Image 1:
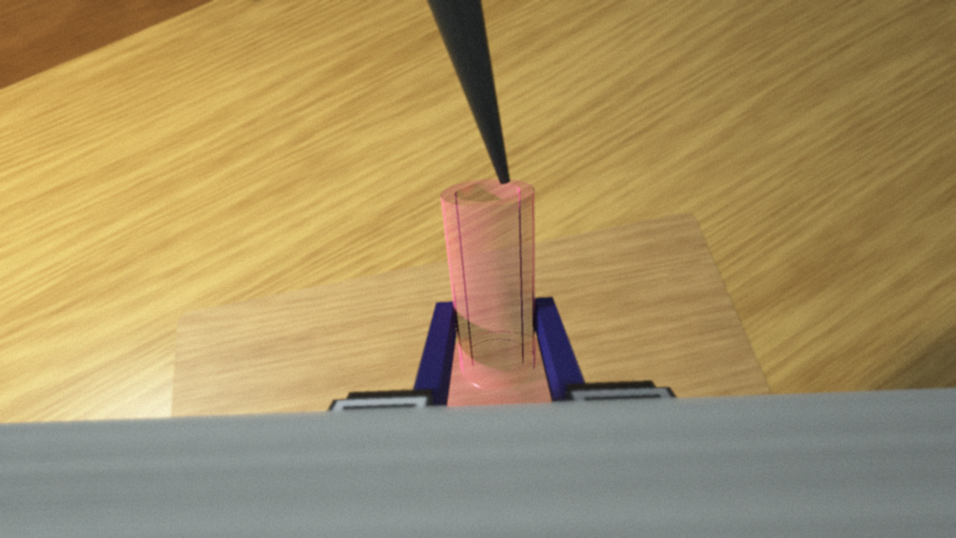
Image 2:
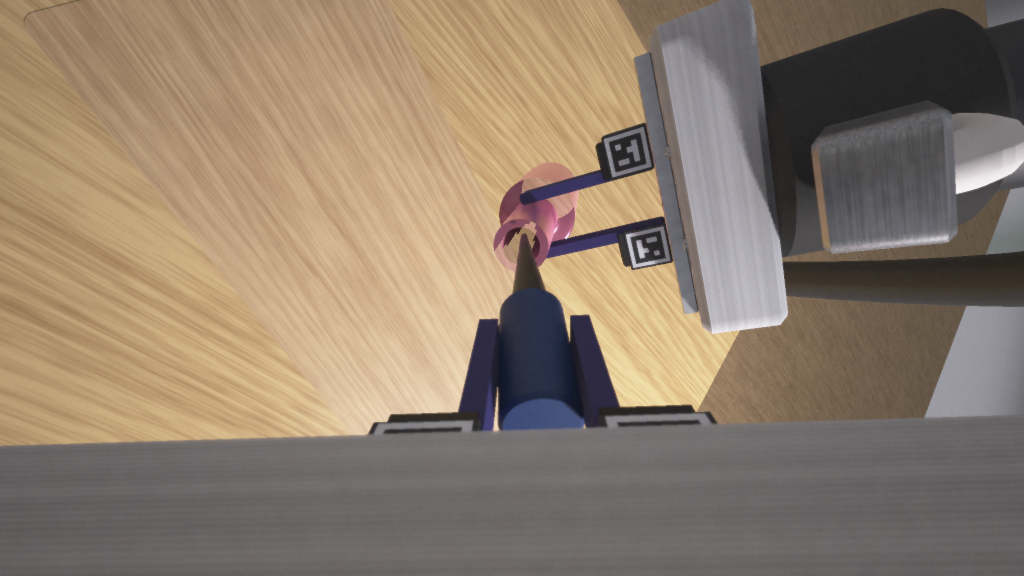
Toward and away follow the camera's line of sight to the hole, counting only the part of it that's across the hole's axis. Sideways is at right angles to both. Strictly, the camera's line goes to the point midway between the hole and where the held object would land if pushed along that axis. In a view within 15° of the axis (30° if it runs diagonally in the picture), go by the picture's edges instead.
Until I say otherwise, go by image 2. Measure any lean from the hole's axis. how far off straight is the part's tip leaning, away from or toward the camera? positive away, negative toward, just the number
-4°

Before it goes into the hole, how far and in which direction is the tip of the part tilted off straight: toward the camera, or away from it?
4° toward the camera

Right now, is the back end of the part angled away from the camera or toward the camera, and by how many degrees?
Away from the camera, 4 degrees

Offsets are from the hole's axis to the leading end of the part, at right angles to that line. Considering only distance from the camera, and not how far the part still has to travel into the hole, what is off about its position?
It is too close to the camera

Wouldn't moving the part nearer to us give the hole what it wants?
No

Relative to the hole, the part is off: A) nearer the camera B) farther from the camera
A

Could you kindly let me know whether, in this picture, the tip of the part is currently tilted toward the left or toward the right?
The tip is tilted toward the left.
